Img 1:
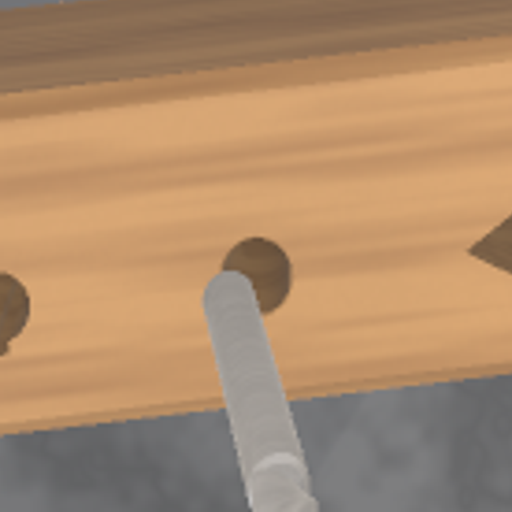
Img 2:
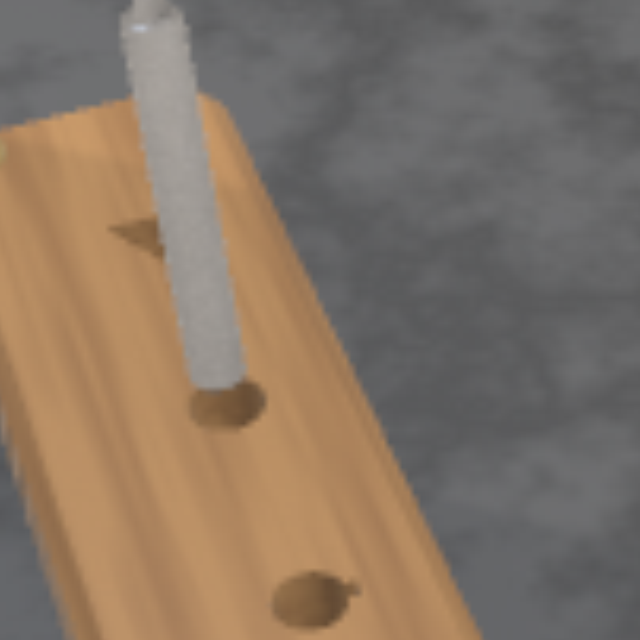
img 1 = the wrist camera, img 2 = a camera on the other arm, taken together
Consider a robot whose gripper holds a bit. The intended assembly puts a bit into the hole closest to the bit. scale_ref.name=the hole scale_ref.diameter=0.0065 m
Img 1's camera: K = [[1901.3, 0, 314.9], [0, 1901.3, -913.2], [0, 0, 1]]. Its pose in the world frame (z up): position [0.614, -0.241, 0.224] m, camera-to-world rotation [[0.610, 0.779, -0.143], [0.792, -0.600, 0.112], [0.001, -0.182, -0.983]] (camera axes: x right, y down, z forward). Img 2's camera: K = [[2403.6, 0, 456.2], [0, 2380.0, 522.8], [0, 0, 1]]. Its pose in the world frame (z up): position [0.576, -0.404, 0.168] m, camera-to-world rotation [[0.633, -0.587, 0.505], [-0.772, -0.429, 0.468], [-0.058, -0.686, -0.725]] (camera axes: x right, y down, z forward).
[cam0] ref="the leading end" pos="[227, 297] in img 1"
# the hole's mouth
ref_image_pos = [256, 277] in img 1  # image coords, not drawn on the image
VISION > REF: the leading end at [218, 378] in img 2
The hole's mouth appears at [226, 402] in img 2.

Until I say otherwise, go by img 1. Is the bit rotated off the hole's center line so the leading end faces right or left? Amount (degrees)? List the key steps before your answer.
Leading end at [227, 297]
30 mm back along its center line: [275, 473]
If it were straight, that would be at [210, 475]
The difference has a component of 64.5 px right
At about 13.41 px/mm, that's 64.5 / 13.41 = 4.8 mm
Its tail end leans asin(4.8 / 30) = 9° that way, so its leading end points left
Answer: Left, 9°
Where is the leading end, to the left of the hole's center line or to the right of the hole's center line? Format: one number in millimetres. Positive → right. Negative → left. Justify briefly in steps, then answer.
Leading end at [227, 297], hole at [256, 277]
Gap along the axis ≈ 5.1 mm
Pushed straight in, it lands at [230, 272]
Its miss has a component of 26.8 px left
Scale that way ≈ 10.8 px/mm
Offset = 26.8 / 10.8 = 2.5 mm
Answer: -2.5
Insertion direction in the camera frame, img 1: [0.00, 0.18, 0.98]
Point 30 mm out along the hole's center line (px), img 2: [175, 113]
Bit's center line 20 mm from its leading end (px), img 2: [178, 162]
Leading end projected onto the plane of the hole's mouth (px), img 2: [226, 422]
